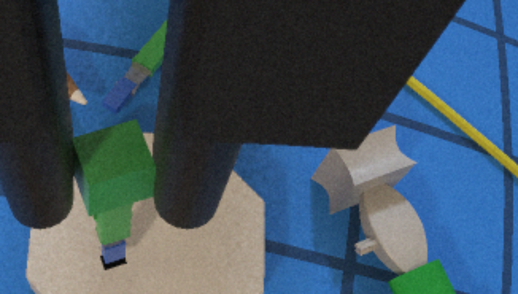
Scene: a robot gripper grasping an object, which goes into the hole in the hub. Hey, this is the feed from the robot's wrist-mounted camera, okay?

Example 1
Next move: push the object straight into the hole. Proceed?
Yes. It's lined up and straight, so slide it straight in.

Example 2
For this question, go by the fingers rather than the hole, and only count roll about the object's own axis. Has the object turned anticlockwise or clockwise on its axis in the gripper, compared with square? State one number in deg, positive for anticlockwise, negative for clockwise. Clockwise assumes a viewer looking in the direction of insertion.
19

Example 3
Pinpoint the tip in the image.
[113, 255]

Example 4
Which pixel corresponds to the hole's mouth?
[113, 259]

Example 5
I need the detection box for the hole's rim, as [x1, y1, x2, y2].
[100, 249, 126, 270]

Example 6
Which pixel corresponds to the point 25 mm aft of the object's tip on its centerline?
[113, 219]

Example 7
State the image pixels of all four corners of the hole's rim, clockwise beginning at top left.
[100, 256], [121, 249], [126, 263], [104, 270]

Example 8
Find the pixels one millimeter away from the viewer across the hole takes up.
3.7

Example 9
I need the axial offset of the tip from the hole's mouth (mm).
4

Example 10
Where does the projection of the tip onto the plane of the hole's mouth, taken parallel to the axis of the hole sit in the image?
[113, 259]
